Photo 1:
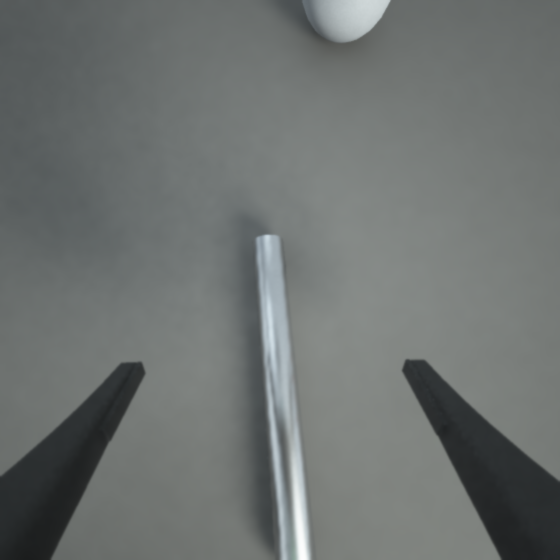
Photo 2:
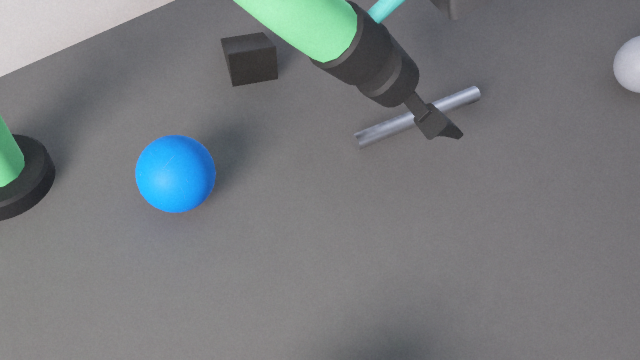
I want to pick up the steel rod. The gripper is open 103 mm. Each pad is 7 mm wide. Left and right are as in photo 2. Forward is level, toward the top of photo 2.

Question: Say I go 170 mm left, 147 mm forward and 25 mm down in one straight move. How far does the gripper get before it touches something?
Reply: About 187 mm
